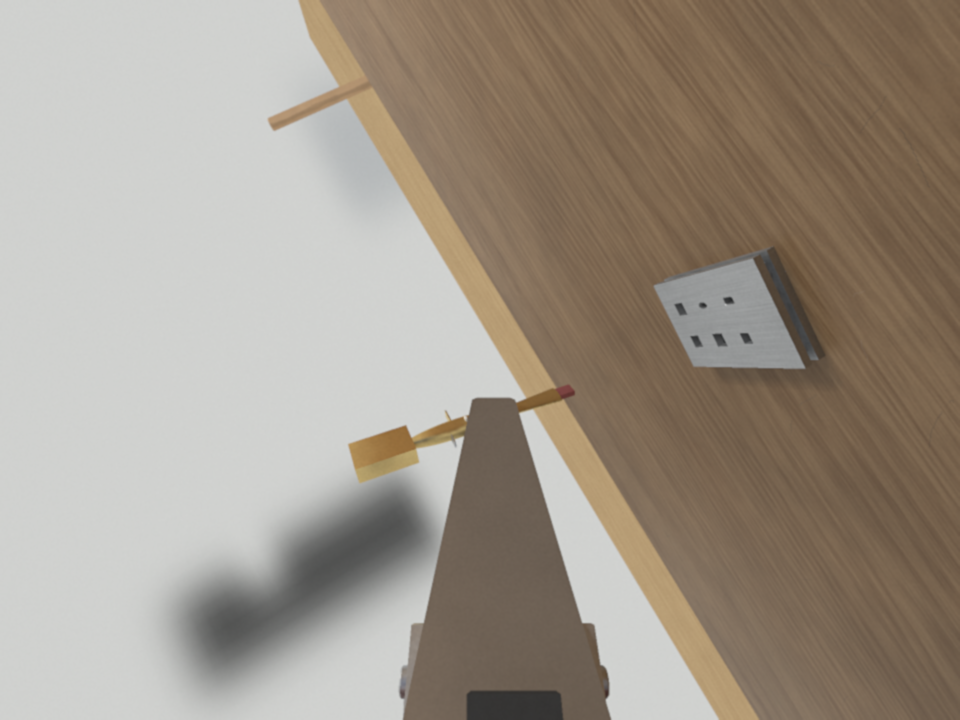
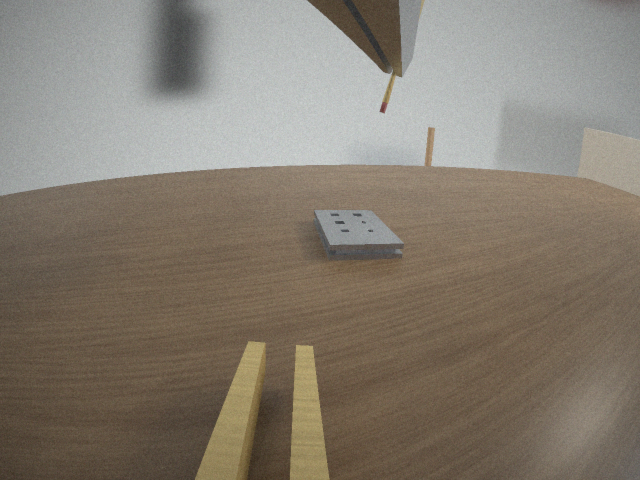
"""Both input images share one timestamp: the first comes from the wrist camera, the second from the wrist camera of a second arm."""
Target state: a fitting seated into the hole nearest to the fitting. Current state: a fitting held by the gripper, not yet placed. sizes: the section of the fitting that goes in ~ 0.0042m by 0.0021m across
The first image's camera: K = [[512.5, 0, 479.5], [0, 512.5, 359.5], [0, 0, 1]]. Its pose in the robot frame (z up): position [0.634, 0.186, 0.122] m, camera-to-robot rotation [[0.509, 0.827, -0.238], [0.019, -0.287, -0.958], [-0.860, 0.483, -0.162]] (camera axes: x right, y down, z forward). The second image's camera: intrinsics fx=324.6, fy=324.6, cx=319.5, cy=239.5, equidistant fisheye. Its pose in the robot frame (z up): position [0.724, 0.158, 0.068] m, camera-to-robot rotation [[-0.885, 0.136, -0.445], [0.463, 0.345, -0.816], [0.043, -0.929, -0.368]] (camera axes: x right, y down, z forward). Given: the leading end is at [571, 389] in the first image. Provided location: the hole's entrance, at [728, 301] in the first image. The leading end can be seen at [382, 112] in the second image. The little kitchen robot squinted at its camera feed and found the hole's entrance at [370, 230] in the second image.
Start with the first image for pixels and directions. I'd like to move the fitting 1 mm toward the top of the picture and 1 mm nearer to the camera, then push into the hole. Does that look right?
Not yet. That move goes the wrong way. Swing the fitting's tail end 11° toward the bottom of the picture and 8° further from the camera, pivoting on its leading end. Turn it 34° anticlockwise, as seen from its tail end. Move the fitting 1 mm toward the bottom of the picture and 1 mm nearer to the camera. Then guide it straight in.
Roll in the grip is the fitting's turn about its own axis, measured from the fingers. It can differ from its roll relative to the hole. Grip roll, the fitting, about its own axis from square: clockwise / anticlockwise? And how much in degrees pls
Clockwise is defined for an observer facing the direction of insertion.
Hard to tell from this view: probably between 17° clockwise and 14° anticlockwise. A closer look or another angle would help.
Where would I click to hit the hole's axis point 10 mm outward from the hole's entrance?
[705, 314]
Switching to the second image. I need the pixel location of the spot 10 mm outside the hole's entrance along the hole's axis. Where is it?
[372, 213]
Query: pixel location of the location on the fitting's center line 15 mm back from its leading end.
[390, 85]
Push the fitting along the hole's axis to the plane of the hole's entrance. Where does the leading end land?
[372, 230]
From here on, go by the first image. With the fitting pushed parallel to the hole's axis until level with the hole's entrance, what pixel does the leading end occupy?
[725, 298]
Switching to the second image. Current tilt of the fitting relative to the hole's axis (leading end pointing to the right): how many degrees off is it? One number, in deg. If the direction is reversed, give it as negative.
-13
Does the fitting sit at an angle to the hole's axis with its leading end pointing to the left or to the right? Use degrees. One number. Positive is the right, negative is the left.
-13
